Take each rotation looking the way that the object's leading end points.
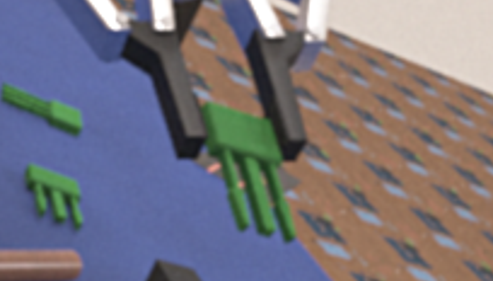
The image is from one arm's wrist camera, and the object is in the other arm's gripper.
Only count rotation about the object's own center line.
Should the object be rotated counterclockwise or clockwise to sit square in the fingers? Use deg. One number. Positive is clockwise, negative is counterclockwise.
+18
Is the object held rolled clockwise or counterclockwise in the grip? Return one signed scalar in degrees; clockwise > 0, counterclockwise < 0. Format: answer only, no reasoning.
-18
